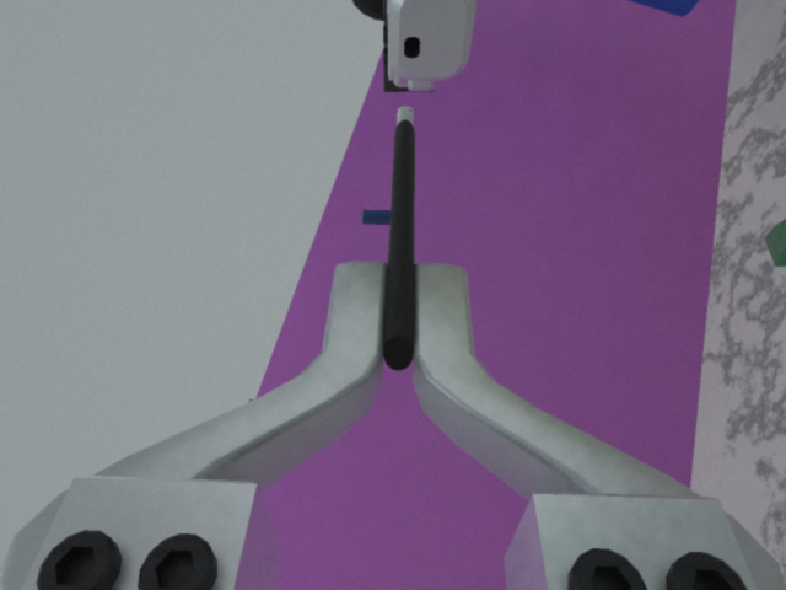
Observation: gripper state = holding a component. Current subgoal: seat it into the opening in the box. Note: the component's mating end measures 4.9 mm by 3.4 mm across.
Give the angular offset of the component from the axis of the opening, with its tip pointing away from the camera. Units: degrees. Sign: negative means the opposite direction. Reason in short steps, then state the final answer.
Tip at (405, 116)
50 mm back along its center line: (400, 273)
If it were straight, that would be at (417, 309)
The difference has a component of 32.5 px toward the camera
At about 3.66 px/mm, that's 32.5 / 3.66 = 8.9 mm
Its tail end leans asin(8.9 / 50) = 10° that way, so its tip points away from the camera
Answer: 10
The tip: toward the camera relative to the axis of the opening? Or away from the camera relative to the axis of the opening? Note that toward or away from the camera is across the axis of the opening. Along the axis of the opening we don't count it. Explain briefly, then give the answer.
Tip at (405, 116), opening at (412, 47)
Gap along the axis ≈ 29.8 mm
Pushed straight in, it lands at (400, 41)
Its miss has a component of 7.5 px toward the camera
Scale that way ≈ 3.82 px/mm
Offset = 7.5 / 3.82 = 2.0 mm
Answer: Toward
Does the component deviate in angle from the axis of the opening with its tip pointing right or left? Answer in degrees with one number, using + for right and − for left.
2
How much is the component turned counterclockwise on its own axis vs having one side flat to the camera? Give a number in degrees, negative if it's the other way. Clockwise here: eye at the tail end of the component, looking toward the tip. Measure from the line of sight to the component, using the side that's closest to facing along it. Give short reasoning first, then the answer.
Across its tip, its midline runs from (397, 116) to (413, 116)
Square to the camera, that would run from (397, 116) to (413, 116)
So it's rolled about 0°
Answer: 0
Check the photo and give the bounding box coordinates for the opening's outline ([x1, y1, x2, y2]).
[403, 36, 420, 58]
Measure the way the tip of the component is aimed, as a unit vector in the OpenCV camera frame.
[0.03, -0.71, 0.70]
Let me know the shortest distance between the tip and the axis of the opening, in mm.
3.4
